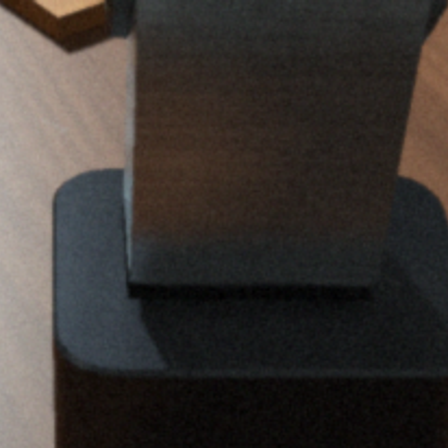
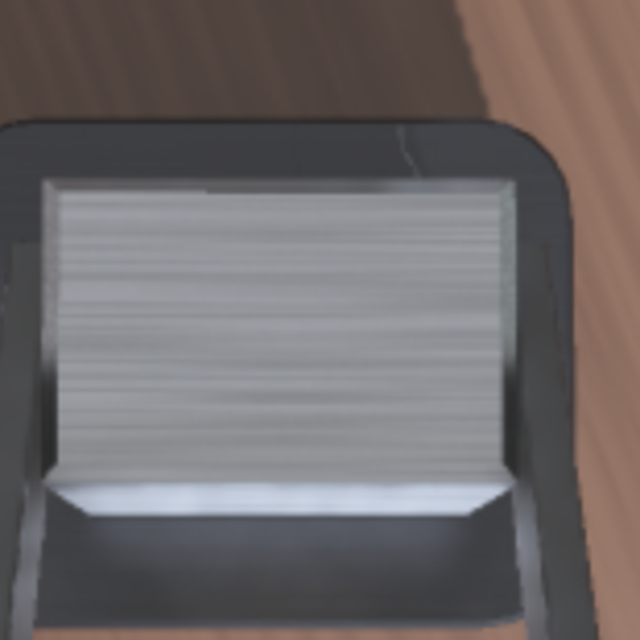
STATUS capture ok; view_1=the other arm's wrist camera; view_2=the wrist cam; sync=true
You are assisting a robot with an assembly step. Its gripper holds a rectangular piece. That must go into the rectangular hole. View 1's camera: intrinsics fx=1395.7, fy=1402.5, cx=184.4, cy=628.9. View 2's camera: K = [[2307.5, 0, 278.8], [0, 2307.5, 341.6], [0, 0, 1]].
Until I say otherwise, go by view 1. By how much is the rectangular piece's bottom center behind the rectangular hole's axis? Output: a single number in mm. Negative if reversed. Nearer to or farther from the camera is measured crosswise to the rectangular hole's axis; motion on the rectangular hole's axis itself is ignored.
0
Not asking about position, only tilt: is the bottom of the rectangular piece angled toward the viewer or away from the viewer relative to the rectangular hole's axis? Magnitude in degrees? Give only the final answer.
0°
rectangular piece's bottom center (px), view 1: (246, 243)
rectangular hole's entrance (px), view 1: (244, 251)
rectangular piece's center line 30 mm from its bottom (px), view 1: (268, 22)
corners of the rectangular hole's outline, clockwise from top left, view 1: (121, 204), (352, 207), (374, 301), (127, 299)
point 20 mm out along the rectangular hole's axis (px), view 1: (259, 112)
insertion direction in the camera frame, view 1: [-0.06, 0.64, 0.77]
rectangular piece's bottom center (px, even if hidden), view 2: (278, 394)
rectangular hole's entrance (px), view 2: (278, 396)
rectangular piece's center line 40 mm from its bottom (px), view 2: (279, 335)
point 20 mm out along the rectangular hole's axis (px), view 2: (278, 369)
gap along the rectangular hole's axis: 1 mm
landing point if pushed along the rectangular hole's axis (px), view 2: (278, 396)
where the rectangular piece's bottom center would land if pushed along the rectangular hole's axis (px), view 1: (245, 251)
